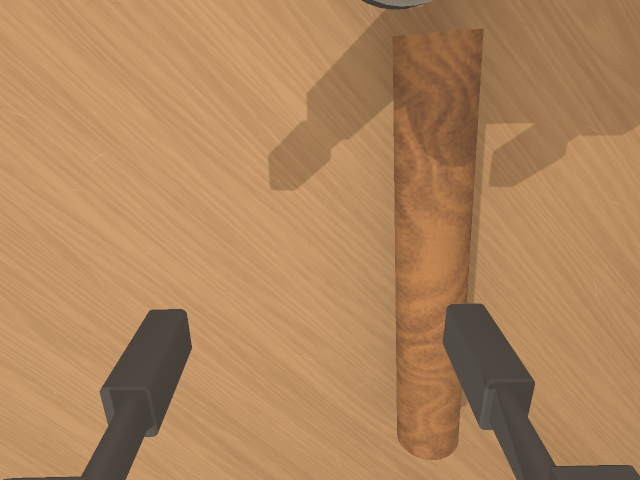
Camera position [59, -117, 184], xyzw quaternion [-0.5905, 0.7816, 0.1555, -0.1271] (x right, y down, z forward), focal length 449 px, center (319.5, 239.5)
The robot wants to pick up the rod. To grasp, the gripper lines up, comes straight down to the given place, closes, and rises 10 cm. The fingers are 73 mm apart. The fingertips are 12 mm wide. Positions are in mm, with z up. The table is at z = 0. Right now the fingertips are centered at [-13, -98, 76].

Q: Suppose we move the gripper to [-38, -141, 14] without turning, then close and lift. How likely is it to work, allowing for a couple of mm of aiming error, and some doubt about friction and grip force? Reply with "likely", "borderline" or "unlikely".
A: likely

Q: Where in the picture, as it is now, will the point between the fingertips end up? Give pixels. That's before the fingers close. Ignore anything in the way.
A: [430, 269]

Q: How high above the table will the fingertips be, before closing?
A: 14 mm
